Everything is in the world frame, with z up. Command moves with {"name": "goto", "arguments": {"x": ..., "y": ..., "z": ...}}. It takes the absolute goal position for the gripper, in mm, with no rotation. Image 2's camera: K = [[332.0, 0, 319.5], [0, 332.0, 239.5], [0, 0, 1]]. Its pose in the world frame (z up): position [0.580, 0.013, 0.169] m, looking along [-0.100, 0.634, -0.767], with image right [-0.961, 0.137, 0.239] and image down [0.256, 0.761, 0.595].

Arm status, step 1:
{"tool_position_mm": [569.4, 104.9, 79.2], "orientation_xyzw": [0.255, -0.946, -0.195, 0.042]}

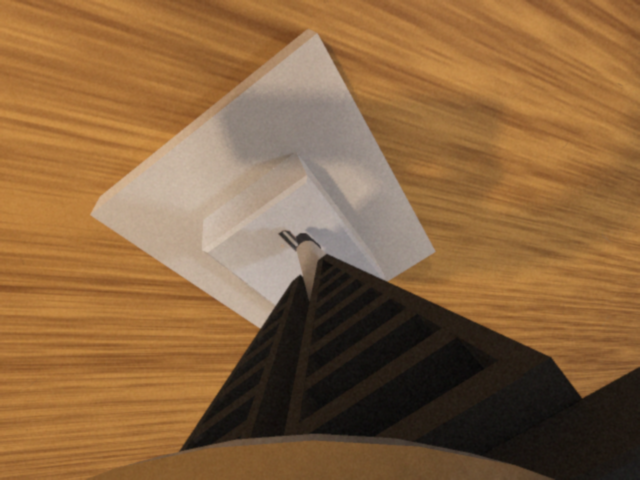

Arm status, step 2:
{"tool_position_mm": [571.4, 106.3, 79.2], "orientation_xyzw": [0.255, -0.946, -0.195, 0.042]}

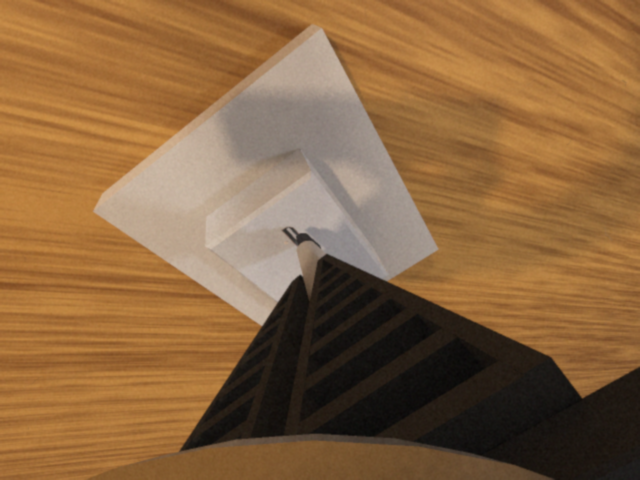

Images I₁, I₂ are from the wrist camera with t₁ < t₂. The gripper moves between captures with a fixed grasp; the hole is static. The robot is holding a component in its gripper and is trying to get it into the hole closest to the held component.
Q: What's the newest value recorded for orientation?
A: [0.255, -0.946, -0.195, 0.042]
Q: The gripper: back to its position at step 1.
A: {"name": "goto", "arguments": {"x": 569.4, "y": 104.9, "z": 79.2}}
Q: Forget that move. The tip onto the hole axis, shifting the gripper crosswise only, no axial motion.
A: {"name": "goto", "arguments": {"x": 576.8, "y": 108.9, "z": 79.2}}
